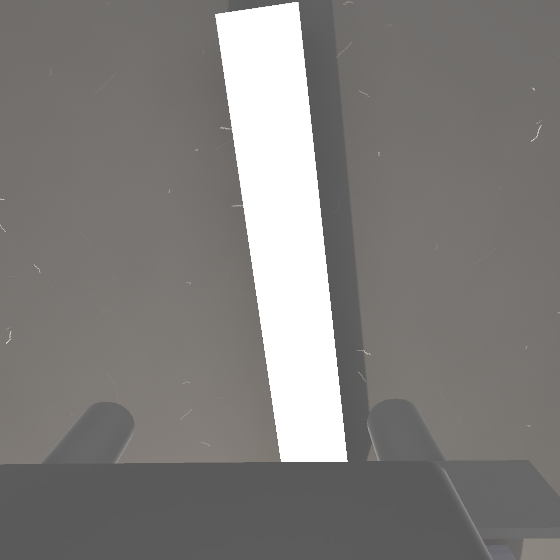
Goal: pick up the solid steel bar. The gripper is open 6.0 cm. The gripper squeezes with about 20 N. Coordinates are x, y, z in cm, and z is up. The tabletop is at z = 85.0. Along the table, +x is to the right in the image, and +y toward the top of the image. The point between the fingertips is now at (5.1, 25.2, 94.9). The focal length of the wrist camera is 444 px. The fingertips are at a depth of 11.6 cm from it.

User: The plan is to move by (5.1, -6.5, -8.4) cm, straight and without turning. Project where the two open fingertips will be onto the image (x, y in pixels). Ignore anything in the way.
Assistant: (309, 447) and (434, 445)

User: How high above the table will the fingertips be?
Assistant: 1.5 cm

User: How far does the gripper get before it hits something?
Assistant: About 10.0 cm
